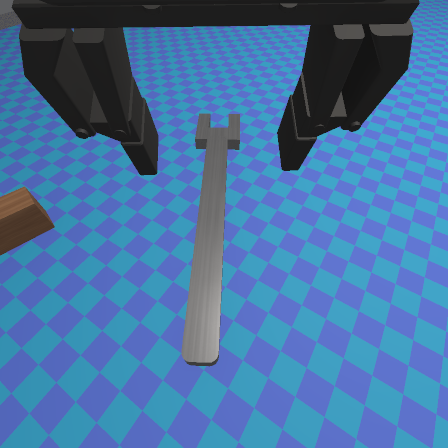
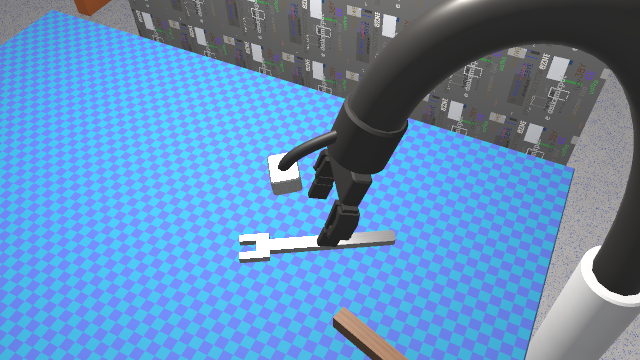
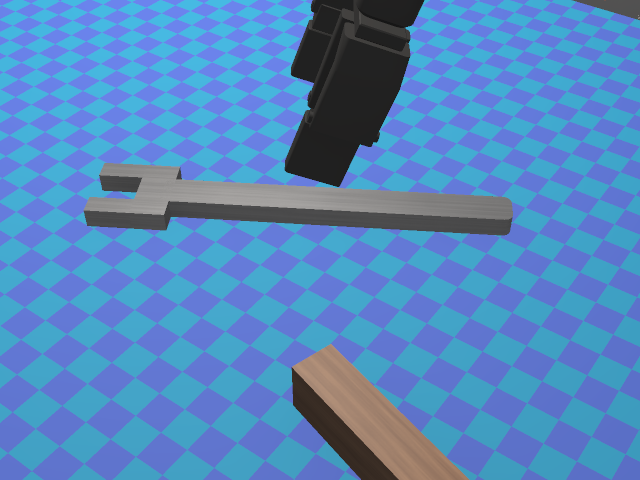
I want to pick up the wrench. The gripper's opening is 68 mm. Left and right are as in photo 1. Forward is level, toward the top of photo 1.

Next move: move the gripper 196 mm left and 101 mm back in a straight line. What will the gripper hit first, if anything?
Nothing
